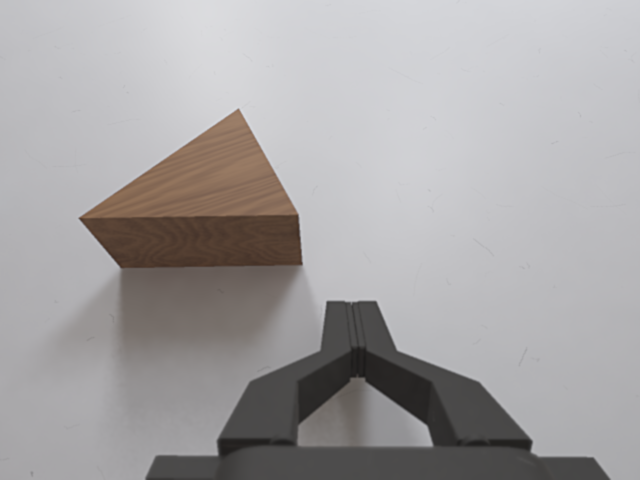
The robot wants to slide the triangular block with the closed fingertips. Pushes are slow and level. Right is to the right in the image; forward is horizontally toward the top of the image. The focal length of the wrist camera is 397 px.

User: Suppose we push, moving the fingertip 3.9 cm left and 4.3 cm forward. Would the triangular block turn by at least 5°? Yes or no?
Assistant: Yes
